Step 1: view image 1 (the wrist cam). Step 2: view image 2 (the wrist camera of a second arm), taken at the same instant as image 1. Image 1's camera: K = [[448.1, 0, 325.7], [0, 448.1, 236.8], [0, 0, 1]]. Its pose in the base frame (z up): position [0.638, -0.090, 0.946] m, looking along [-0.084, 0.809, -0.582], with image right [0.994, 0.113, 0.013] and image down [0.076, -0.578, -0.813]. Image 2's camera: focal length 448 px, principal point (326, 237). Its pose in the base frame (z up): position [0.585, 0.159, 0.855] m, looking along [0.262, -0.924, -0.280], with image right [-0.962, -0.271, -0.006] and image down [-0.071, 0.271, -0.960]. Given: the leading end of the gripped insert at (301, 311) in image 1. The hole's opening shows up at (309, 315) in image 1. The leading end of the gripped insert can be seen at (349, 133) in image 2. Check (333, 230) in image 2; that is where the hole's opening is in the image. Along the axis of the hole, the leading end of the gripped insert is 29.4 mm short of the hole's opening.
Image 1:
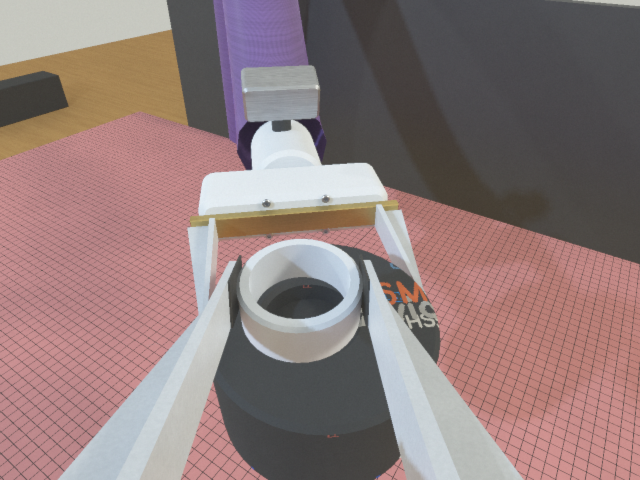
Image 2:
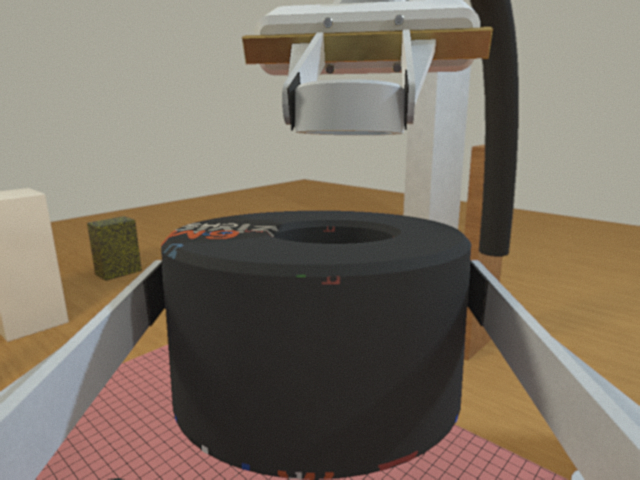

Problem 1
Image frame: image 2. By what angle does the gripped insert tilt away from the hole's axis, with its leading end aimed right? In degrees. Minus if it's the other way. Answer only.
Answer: -1
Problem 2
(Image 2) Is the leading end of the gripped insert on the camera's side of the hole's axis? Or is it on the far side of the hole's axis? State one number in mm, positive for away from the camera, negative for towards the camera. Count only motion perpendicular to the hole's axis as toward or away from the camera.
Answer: +21.9
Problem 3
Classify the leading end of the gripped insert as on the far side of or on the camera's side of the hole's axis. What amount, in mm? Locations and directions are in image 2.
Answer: Far side, 21.9 mm
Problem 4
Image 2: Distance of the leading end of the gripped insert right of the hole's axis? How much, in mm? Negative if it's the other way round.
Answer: +4.8
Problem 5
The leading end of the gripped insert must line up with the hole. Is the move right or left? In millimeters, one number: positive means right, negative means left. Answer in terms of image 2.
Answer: -4.8
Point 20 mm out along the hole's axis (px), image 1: (309, 279)
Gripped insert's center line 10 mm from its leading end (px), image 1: (300, 289)
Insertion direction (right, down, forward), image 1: [-0.02, 0.76, 0.65]
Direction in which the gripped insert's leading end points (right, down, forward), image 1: [-0.01, 0.75, 0.66]
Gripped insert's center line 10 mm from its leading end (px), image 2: (349, 102)
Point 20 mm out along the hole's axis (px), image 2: (333, 163)
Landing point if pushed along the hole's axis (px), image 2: (348, 219)
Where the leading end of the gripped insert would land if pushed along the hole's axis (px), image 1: (302, 365)
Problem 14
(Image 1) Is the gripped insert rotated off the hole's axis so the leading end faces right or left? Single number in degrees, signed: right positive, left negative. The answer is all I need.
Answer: +1
